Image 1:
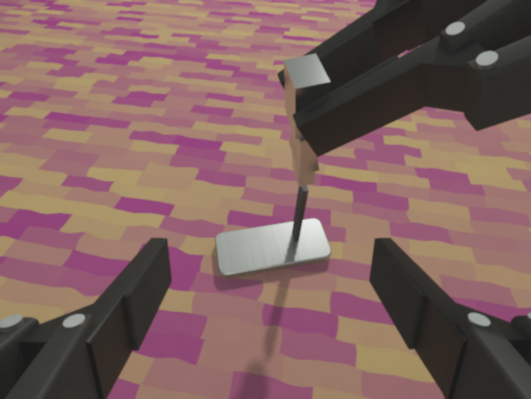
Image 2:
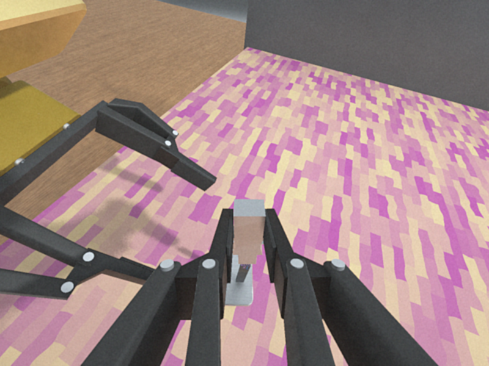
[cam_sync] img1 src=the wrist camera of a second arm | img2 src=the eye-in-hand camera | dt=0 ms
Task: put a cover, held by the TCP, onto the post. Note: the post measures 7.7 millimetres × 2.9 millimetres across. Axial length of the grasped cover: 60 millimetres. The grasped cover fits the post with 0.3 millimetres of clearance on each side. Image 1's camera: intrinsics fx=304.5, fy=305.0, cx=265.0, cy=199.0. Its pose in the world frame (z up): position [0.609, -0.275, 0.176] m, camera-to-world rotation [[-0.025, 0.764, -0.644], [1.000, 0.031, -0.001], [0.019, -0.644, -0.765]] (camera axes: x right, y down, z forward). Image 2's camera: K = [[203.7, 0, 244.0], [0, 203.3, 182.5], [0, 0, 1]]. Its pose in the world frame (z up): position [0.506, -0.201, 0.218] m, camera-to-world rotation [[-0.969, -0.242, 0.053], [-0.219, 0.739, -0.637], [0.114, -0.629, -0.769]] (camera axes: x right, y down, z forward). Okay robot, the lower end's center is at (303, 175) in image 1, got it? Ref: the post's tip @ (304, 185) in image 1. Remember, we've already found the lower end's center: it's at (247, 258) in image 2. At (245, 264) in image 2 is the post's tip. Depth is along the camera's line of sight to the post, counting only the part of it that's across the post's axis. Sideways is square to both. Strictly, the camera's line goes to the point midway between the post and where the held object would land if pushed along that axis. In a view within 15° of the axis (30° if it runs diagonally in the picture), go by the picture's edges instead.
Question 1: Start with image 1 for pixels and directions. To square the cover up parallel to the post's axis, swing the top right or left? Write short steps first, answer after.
Lower end at (303, 175)
50 mm back along its center line: (305, 94)
If it were straight, that would be at (317, 84)
The difference has a component of 10.4 px left
At about 2.64 px/mm, that's 10.4 / 2.64 = 3.9 mm
Its top leans asin(3.9 / 50) = 4° that way, so its lower end points right
Final answer: right
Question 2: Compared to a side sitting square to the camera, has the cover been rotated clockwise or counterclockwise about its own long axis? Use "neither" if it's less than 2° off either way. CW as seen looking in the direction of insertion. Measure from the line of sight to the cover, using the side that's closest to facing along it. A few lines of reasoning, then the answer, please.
Across its lower end, its midline runs from (295, 177) to (311, 173)
Square to the camera, that would run from (295, 175) to (311, 175)
So it's rolled about 16° counterclockwise
Final answer: counterclockwise
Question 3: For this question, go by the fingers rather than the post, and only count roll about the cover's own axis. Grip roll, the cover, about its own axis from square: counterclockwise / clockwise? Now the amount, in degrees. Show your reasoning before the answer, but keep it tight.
Across its lower end, its midline runs from (295, 177) to (311, 173)
Square in the fingers, that would run from (295, 177) to (311, 173)
So it's rolled about 0°
Final answer: 0°
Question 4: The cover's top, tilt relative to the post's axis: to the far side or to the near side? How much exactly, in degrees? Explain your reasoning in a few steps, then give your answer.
If it were straight, the cover would be seen about 45° from end-on
It's seen about 37° from end-on
Its top leans 45 - 37 = 8° to the near side, so its lower end points to the far side
Final answer: 8° to the near side
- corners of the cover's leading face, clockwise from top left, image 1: (292, 167), (307, 164), (314, 183), (298, 187)
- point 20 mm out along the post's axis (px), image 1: (308, 157)
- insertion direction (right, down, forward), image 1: [-0.02, 0.64, 0.76]
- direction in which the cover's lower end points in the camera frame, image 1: [0.09, 0.54, 0.84]
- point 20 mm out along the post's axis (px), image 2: (249, 254)
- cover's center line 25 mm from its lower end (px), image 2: (247, 241)
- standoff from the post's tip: 7.8 mm
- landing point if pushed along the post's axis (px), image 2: (245, 262)
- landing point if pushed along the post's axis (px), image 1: (301, 185)
